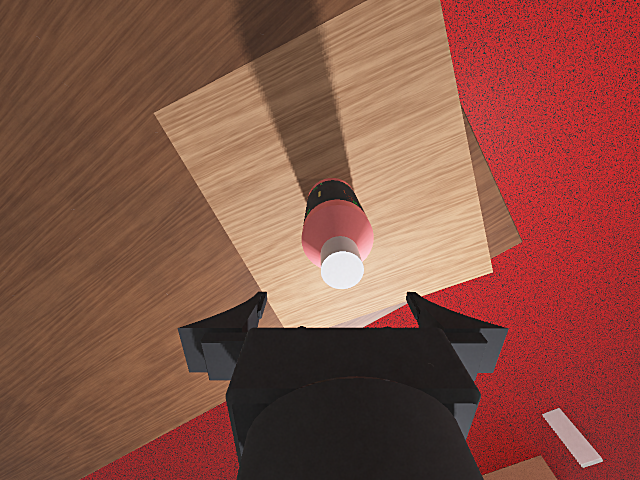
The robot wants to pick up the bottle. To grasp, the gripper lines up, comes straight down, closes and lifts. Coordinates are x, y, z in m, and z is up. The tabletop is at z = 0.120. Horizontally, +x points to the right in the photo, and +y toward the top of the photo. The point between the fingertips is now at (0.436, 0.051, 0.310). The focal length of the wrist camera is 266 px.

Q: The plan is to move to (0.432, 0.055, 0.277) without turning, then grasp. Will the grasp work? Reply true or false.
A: true

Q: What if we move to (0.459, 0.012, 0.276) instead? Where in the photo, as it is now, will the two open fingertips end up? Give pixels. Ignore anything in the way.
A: (308, 311) and (415, 311)

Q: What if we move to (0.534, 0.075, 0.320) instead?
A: (450, 266) and (607, 266)

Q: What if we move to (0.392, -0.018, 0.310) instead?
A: (210, 378) and (328, 378)

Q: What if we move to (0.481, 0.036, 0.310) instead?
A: (342, 315) and (475, 315)

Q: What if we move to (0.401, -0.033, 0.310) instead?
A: (226, 394) and (340, 394)

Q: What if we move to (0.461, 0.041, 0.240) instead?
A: (312, 255) and (408, 255)

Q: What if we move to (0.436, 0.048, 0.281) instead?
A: (275, 272) and (392, 273)
